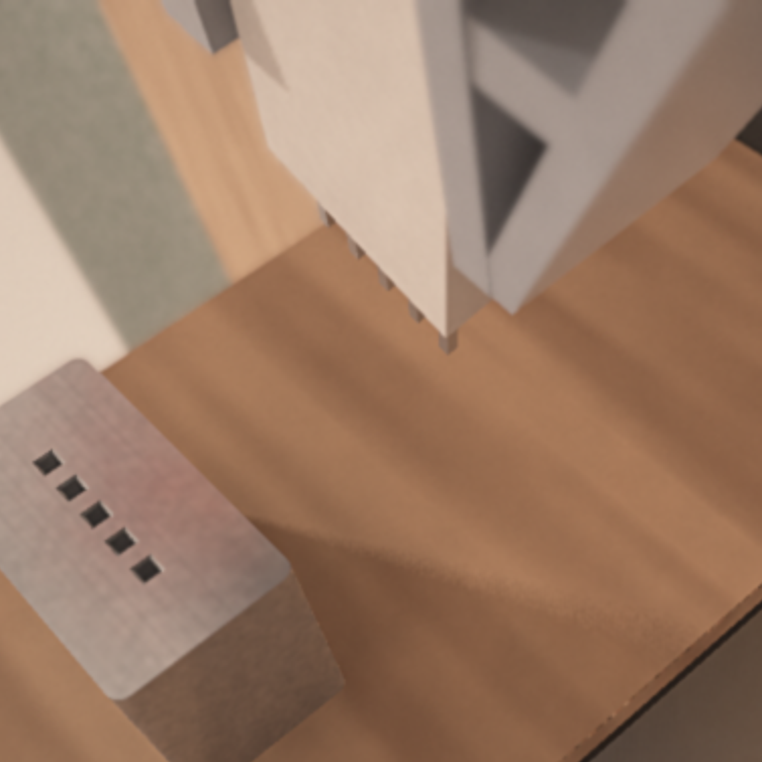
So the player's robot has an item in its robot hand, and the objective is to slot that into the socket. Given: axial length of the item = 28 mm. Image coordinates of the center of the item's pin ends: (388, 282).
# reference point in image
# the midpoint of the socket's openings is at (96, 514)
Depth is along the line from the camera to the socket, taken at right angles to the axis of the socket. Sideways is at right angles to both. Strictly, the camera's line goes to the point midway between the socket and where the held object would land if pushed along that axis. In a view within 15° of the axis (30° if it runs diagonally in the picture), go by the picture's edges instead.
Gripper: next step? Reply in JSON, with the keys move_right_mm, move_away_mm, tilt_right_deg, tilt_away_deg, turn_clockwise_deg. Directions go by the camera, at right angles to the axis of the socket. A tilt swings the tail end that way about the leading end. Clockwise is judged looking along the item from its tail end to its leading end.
{"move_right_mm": -20.2, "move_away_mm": -5.6, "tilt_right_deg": 0, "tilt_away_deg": 20, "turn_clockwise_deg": 1}
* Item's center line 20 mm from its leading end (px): (361, 20)
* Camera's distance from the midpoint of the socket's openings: 6.7 cm
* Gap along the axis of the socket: 3 mm
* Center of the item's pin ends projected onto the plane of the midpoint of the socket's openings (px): (397, 321)
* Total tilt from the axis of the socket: 19.9 degrees
